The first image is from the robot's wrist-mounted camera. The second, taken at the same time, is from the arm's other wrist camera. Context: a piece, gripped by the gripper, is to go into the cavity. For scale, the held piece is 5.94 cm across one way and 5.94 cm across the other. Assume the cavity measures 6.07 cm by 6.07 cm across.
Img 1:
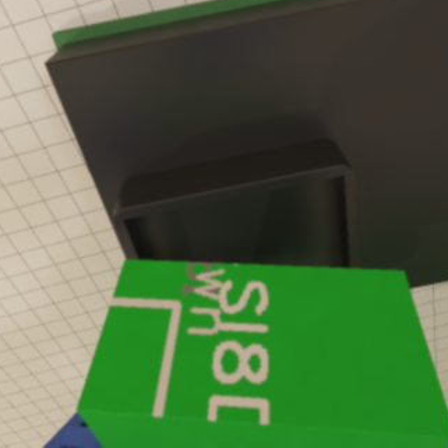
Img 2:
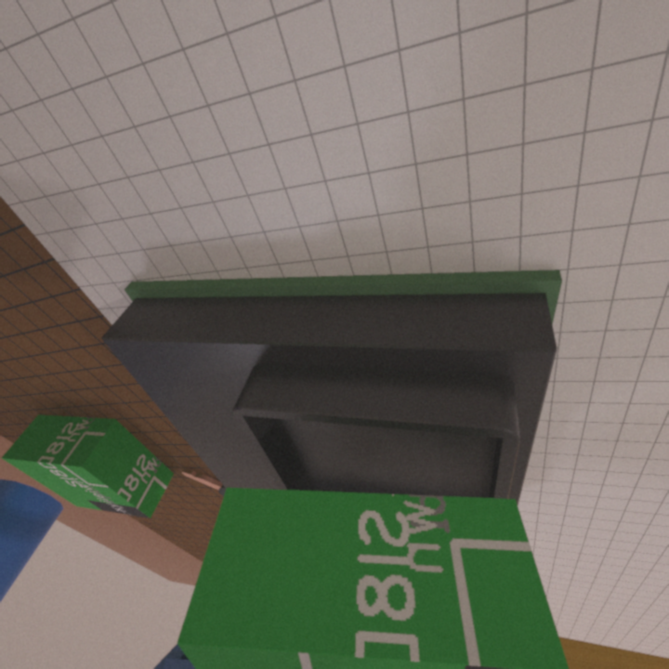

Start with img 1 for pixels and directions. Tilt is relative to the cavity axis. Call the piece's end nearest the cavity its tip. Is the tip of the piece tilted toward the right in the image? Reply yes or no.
yes
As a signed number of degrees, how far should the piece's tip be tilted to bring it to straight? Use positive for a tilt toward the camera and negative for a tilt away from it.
-9°
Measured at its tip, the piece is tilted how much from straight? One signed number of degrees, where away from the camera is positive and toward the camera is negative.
-9°
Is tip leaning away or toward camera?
toward
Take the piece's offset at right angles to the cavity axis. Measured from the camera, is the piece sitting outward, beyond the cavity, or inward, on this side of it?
Inward
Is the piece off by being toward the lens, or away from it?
Toward the lens, 1.4 mm.
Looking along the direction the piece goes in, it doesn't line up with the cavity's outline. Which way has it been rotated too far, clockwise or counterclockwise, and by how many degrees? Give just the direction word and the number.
clockwise 8
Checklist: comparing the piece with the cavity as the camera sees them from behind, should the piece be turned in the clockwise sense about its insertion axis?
No
